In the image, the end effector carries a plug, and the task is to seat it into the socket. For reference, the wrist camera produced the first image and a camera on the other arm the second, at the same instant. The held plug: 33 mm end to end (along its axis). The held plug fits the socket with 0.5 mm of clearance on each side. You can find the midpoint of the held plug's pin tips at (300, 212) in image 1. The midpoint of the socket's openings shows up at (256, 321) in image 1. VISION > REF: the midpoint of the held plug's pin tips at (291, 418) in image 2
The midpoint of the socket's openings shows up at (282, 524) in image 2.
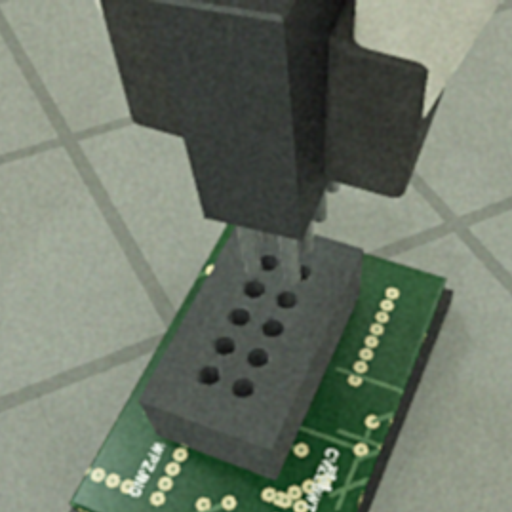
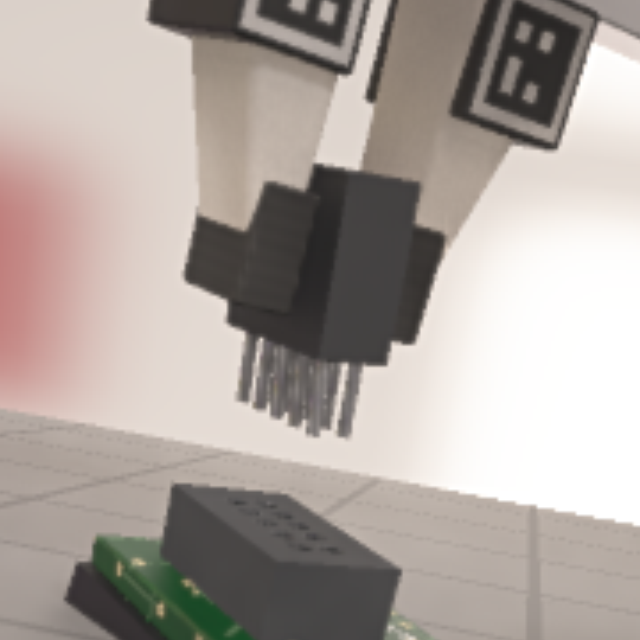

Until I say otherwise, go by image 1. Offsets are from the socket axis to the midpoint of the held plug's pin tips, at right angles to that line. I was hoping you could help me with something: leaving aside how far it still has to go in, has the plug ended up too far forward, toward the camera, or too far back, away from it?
back

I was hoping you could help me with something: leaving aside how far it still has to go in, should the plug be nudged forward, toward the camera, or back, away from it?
forward

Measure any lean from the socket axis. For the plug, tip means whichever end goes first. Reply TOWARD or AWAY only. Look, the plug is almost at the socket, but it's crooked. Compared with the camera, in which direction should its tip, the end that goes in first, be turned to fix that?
AWAY

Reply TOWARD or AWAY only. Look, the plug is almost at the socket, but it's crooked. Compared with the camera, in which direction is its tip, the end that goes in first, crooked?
TOWARD

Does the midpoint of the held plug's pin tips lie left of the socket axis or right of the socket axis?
right

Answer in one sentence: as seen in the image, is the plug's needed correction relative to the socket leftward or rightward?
Its needed correction is leftward.
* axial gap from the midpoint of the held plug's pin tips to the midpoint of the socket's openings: 13 mm

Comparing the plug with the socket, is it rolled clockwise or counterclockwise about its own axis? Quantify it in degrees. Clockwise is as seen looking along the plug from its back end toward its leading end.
counterclockwise, 3 deg
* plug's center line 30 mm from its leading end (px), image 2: (327, 192)
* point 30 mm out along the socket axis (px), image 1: (230, 148)
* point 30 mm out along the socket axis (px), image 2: (330, 303)
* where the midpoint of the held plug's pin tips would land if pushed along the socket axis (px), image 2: (272, 505)
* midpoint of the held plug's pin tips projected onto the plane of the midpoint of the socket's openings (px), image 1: (302, 276)
